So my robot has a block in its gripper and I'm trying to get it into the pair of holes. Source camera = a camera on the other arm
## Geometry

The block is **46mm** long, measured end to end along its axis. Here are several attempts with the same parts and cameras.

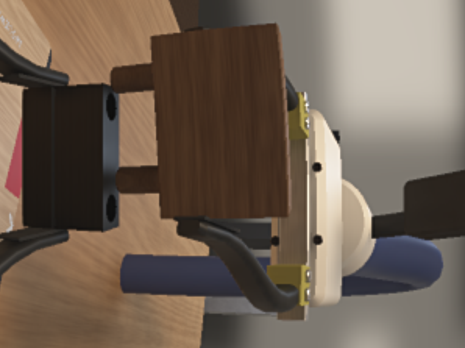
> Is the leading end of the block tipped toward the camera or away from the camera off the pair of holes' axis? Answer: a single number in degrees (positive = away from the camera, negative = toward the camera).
0

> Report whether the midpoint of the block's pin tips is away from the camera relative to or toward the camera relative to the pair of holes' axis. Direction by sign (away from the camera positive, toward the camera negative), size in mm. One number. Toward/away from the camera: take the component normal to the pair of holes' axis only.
2

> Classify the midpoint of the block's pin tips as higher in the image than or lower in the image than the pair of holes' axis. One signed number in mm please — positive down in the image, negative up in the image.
-7
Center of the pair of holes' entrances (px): (111, 157)

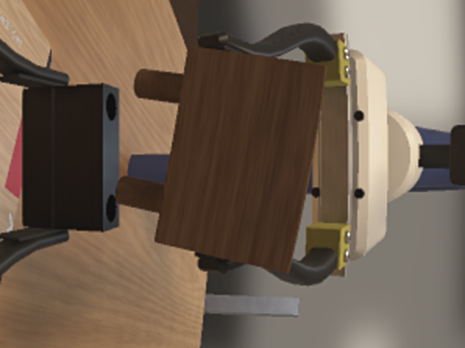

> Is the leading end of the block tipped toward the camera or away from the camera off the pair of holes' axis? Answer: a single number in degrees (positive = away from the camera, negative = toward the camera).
0

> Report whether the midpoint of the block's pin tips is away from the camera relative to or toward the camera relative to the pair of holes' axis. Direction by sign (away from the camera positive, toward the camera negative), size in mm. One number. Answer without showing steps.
-7

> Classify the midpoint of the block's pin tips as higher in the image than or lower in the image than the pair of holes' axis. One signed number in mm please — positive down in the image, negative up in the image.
-6
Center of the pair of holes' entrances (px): (111, 157)

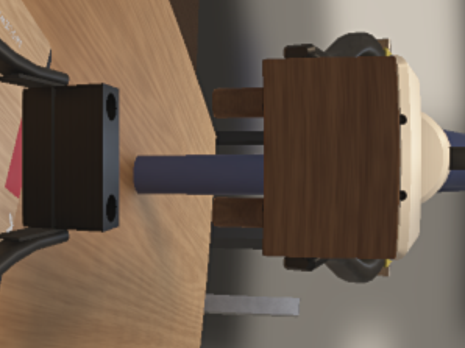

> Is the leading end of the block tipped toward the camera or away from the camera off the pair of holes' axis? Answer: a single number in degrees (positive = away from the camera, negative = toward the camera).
0

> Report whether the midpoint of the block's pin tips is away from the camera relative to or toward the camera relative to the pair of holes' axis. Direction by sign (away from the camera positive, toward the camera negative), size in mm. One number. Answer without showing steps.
0

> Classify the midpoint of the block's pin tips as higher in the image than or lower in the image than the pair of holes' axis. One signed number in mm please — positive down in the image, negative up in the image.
0
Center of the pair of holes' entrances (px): (111, 157)

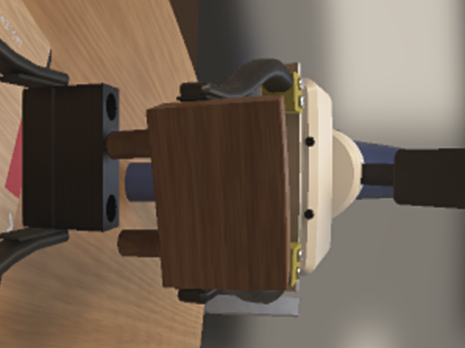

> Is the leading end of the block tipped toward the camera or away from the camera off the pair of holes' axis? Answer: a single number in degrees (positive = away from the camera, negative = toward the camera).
1

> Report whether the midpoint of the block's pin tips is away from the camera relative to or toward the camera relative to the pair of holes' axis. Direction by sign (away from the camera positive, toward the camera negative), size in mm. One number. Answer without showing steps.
1

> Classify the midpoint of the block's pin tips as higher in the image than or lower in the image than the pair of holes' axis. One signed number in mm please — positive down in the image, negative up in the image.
10
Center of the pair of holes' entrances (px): (111, 157)

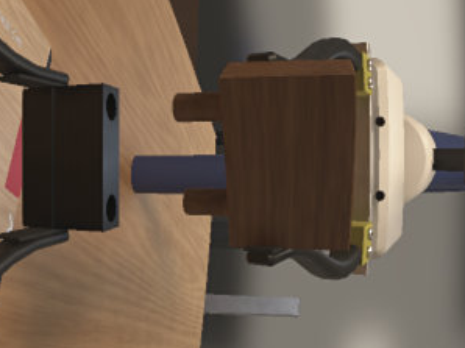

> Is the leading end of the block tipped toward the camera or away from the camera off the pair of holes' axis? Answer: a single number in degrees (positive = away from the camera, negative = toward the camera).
0

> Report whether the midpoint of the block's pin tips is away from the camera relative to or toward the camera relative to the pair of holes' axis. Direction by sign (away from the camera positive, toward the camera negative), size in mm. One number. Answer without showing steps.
6

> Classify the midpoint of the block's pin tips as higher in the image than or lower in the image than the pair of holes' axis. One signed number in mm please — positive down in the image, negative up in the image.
0
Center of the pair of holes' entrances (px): (111, 157)

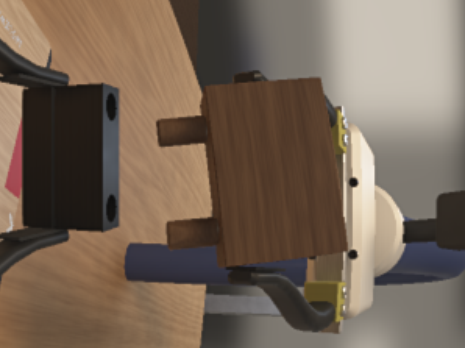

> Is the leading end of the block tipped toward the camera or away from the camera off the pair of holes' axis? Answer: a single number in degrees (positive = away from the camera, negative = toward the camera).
-18

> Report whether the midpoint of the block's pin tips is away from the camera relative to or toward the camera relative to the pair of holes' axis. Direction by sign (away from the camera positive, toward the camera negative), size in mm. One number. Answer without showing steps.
1

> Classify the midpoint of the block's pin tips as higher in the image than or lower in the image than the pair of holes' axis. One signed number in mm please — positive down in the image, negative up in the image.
7
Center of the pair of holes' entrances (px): (111, 157)

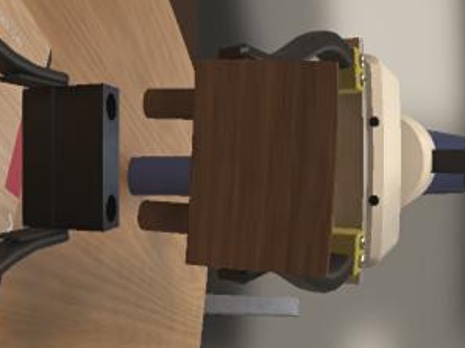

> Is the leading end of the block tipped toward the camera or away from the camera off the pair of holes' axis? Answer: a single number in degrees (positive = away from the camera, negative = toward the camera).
-1

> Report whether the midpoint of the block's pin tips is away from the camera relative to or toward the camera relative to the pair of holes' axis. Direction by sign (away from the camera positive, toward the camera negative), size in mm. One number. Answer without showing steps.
-10

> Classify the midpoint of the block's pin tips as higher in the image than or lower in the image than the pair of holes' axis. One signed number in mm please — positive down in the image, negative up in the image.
0
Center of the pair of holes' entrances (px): (111, 157)
